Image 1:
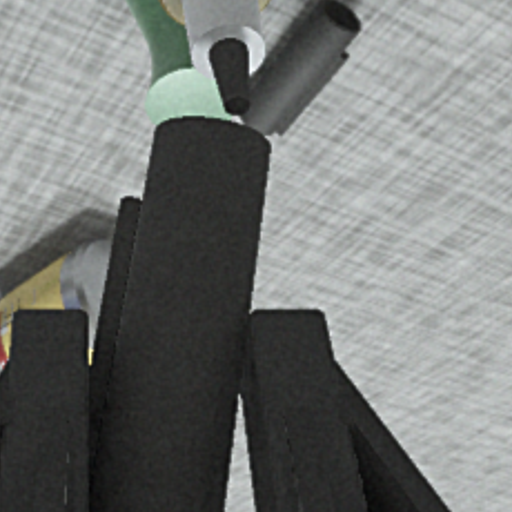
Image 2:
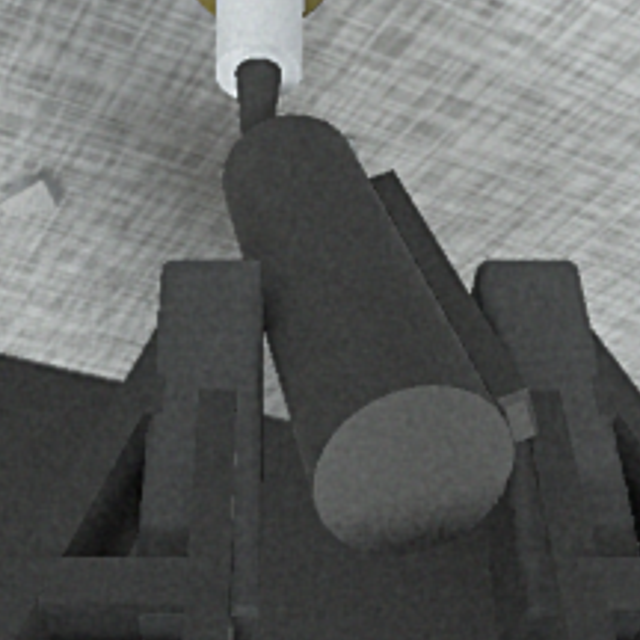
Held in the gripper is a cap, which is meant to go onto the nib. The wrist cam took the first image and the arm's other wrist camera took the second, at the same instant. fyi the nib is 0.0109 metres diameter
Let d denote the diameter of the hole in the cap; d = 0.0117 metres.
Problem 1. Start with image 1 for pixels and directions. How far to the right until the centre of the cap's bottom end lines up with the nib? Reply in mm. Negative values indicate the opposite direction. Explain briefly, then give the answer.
Leading end at (212, 137), nib at (237, 106)
Gap along the axis ≈ 4.8 mm
Pushed straight on, it lands at (209, 110)
Its miss has a component of 28.2 px to the left
Scale that way ≈ 8.1 px/mm
Offset = 28.2 / 8.1 = 3.5 mm
Final answer: 3.5
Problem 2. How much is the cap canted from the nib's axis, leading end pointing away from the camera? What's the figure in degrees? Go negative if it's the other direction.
-23
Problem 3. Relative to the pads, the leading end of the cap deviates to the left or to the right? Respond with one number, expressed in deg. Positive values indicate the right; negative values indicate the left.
11
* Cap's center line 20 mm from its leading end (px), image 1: (187, 301)
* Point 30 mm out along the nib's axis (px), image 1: (271, 314)
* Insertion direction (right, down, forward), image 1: [0.00, -0.71, 0.70]
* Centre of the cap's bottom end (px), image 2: (289, 175)
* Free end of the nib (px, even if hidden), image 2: (257, 143)
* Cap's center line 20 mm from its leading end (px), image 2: (333, 279)
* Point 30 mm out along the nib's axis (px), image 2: (252, 407)
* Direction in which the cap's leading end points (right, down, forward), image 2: [-0.19, -0.34, 0.92]
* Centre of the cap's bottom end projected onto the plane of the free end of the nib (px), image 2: (288, 139)
